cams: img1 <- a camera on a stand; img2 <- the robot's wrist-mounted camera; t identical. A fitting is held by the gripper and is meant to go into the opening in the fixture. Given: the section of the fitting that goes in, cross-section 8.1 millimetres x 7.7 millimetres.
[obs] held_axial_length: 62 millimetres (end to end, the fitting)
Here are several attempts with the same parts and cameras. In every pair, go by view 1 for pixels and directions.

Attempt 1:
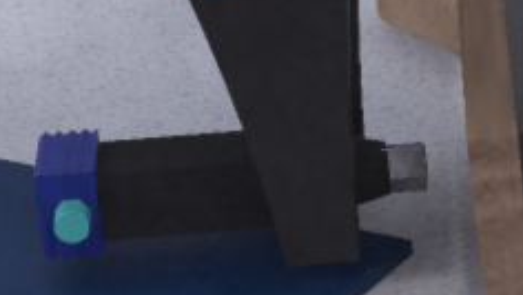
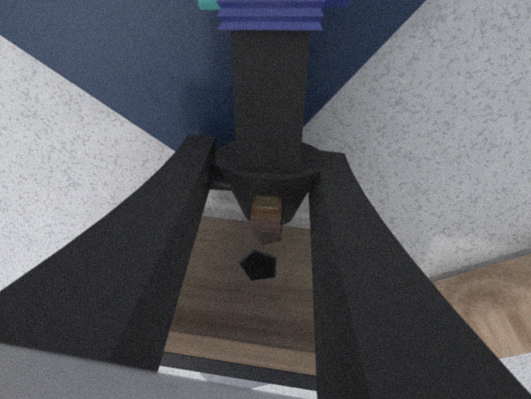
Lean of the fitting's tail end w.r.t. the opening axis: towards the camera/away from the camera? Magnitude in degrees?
5 degrees towards
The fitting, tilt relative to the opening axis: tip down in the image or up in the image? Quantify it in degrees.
1 degree down
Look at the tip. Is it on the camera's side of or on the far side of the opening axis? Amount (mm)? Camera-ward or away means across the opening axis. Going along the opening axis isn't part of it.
2.7 mm to the far side
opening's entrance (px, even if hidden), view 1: (472, 145)
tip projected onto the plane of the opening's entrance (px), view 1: (474, 159)

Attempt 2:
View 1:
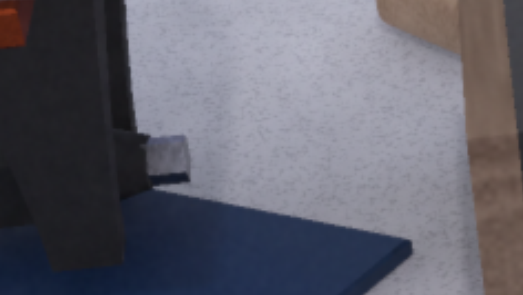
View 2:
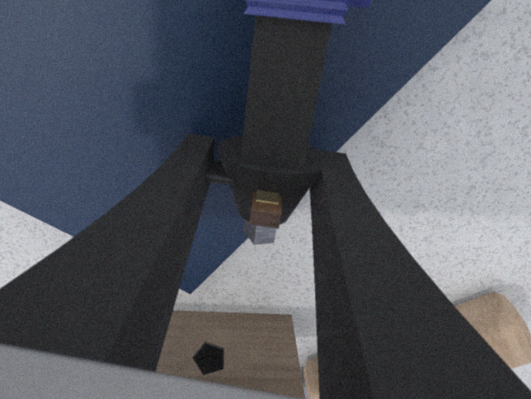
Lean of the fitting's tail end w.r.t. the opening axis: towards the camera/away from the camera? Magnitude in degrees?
0 degrees
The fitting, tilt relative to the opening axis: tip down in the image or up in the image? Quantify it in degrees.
0 degrees
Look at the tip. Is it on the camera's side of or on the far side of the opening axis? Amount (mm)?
9.9 mm to the far side
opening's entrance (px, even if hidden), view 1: (472, 145)
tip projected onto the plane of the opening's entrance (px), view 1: (471, 127)

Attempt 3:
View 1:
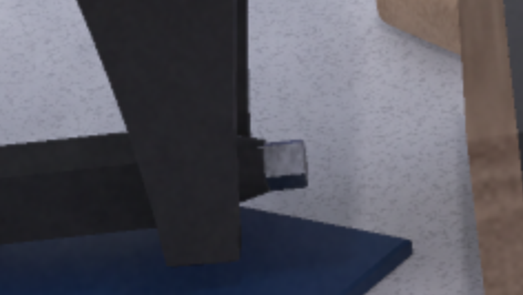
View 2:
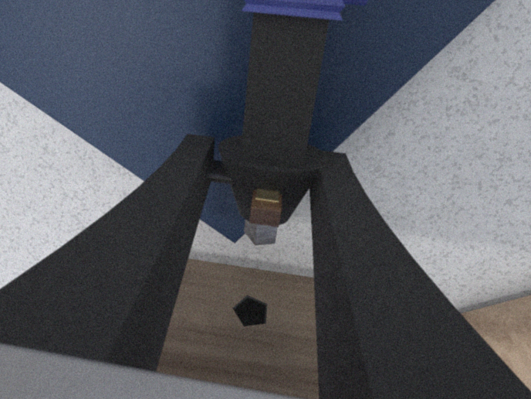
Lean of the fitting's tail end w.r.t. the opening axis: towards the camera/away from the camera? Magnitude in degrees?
0 degrees
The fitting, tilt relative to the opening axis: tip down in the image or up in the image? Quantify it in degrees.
0 degrees
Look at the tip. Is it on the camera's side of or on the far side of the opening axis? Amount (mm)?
0.1 mm to the camera's side
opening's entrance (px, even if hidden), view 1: (472, 145)
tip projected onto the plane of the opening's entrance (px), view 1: (472, 143)

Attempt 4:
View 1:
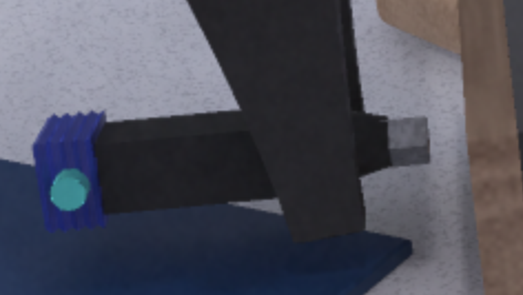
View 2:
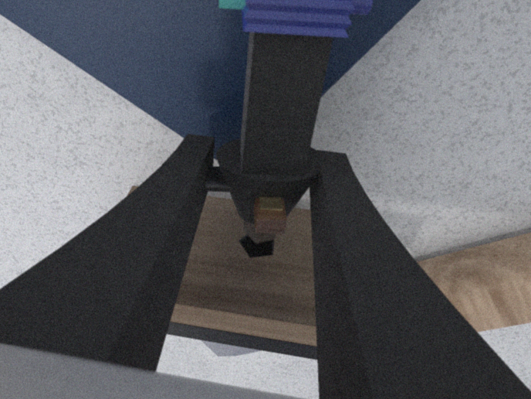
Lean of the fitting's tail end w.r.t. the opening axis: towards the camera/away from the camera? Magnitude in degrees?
0 degrees
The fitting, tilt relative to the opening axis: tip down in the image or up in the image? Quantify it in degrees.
1 degree down
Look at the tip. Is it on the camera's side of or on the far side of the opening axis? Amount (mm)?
0.9 mm to the camera's side
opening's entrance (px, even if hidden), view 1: (472, 145)
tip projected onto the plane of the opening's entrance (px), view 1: (471, 133)

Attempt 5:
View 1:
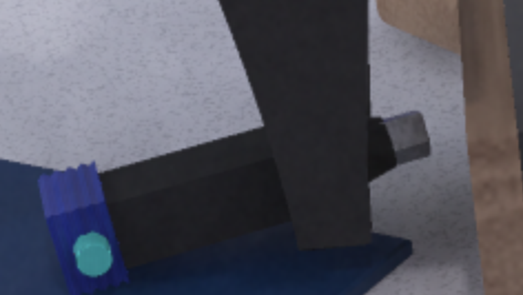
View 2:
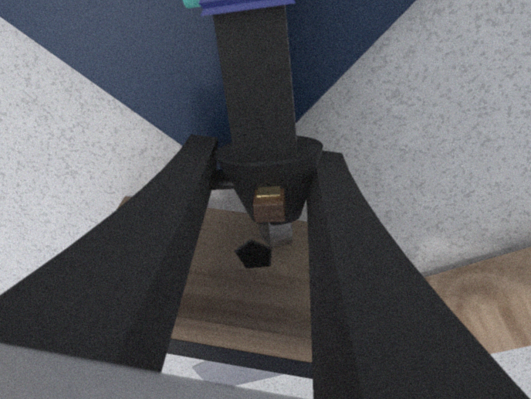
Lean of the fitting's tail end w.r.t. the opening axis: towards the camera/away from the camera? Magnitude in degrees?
9 degrees towards
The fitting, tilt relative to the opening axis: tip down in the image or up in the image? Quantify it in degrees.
10 degrees up
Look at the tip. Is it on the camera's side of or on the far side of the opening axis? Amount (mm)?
4.0 mm to the far side
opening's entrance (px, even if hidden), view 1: (472, 145)
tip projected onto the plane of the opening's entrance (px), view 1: (471, 125)

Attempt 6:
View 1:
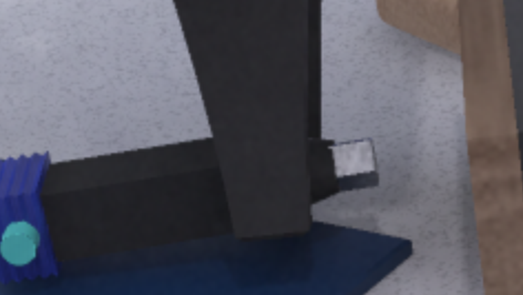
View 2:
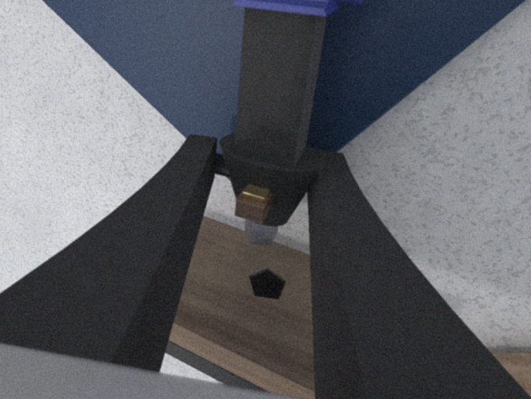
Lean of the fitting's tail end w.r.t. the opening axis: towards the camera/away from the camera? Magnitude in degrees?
0 degrees
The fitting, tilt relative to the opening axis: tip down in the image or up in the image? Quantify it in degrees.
3 degrees up
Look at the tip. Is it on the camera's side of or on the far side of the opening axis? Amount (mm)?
3.3 mm to the camera's side
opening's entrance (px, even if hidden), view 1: (472, 145)
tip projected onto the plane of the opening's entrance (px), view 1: (472, 149)
